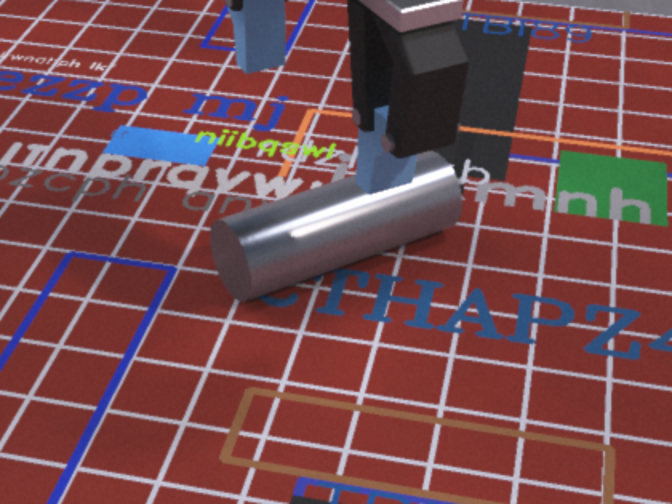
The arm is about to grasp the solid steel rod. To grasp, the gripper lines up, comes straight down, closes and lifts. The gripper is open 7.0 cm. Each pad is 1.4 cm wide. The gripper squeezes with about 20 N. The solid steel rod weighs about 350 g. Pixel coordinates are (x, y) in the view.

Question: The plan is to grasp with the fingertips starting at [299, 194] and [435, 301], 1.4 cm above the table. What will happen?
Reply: It's held firmly, and lifts cleanly.
